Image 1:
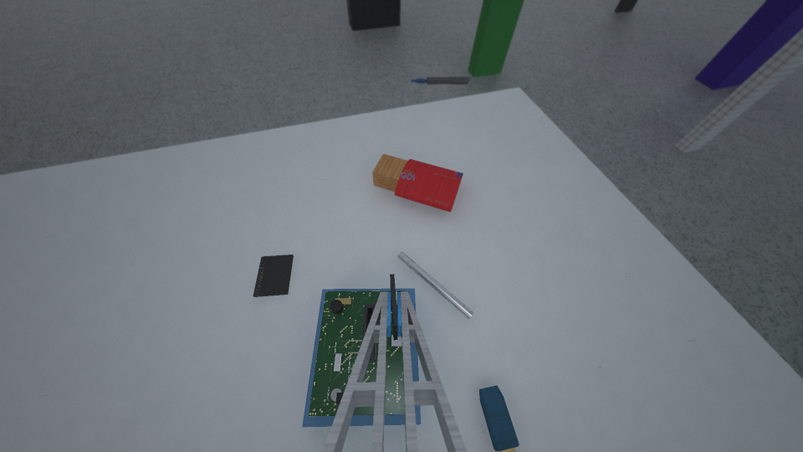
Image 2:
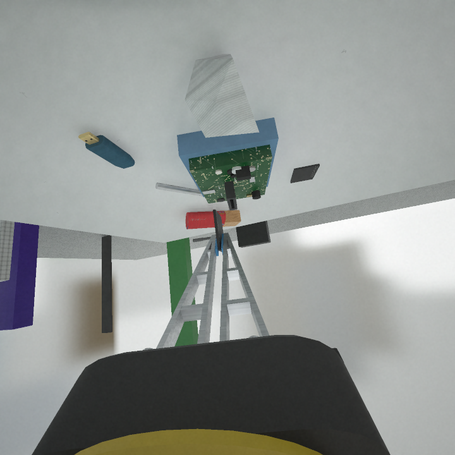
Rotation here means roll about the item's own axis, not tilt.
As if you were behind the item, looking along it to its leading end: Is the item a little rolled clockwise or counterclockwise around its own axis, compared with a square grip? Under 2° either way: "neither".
Counterclockwise
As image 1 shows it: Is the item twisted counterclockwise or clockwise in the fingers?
Counterclockwise
